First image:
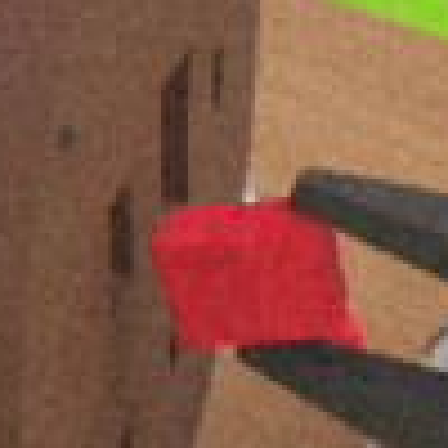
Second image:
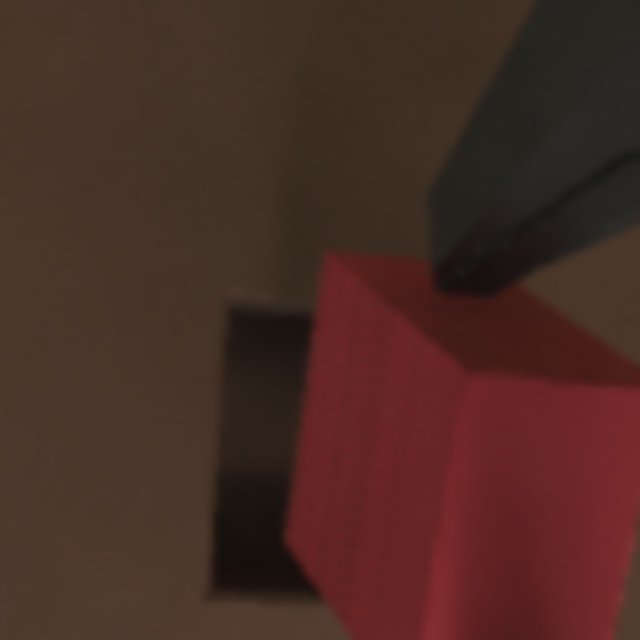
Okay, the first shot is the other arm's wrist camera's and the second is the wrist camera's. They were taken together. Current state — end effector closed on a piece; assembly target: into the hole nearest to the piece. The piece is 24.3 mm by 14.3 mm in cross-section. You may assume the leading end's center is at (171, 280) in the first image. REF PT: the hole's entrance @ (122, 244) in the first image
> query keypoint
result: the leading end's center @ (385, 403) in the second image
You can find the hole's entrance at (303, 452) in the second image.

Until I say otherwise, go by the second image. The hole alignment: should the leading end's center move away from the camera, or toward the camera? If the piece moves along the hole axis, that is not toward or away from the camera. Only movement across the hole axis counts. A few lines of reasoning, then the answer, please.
The second image: leading end at (385, 403), hole at (303, 452)
The first image: leading end at (171, 280), hole at (122, 244)
Let g be the gap along the axis, d the offset away from the second image's camera, and s the offset downward in the second image
s ≈ -4.9 mm
In the second image it looks 6.0 mm out along the axis: 0.31 g + 0.95 d + 0.05 s = 6.0
In the first image it looks 11.0 mm out along the axis: 0.97 g - 0.22 d - 0.13 s = 11.0
Solving: g = 11.3 mm, d = 2.9 mm
Answer: Toward

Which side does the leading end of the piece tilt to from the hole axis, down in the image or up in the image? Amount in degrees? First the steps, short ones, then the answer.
Leading end at (385, 403)
30 mm back along its center line: (515, 535)
If it were straight, that would be at (539, 415)
The difference has a component of 122.1 px down in the image
At about 14.84 px/mm, that's 122.1 / 14.84 = 8.2 mm
Its tail end leans asin(8.2 / 30) = 16° that way, so its leading end points up in the image
Answer: Up, 16°
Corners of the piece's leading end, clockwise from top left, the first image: (164, 211), (194, 308), (179, 349), (146, 248)
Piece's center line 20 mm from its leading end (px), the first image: (266, 271)
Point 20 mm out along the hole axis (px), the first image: (217, 258)
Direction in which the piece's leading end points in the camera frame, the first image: [-0.96, 0.09, 0.27]
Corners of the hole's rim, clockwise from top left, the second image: (230, 299), (394, 315), (373, 597), (211, 591)
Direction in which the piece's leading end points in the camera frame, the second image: [-0.32, -0.40, 0.86]
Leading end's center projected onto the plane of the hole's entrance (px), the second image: (341, 399)
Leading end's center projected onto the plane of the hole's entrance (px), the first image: (118, 271)
